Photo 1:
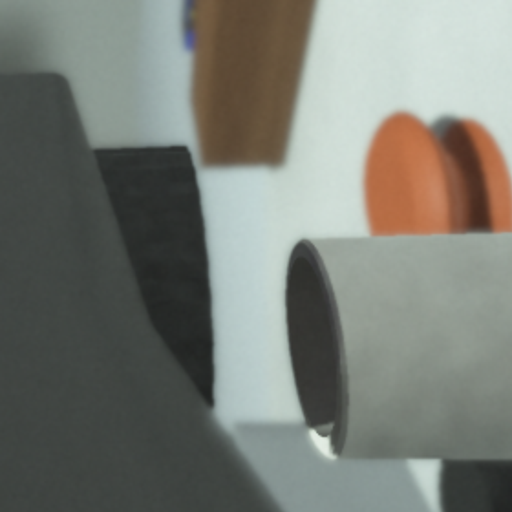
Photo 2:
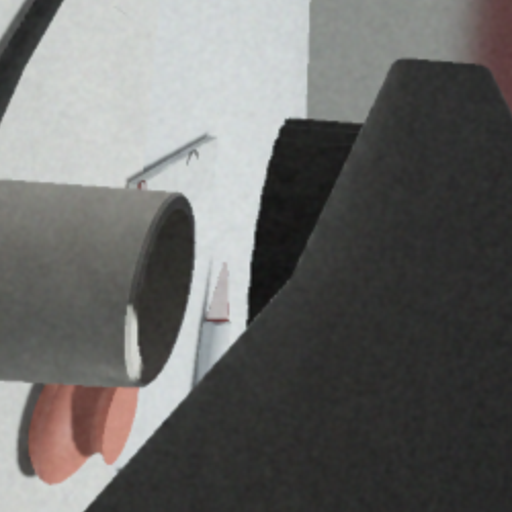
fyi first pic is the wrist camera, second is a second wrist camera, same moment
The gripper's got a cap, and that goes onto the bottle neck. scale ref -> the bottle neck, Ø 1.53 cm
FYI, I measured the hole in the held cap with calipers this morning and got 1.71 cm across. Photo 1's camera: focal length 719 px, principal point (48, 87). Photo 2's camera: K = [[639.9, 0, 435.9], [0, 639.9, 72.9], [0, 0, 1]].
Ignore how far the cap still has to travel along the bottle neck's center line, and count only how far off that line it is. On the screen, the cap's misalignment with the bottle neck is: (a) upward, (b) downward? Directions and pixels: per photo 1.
(a) upward

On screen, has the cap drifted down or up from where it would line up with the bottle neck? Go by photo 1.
Up

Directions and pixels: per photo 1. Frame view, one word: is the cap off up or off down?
up

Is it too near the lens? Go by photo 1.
No
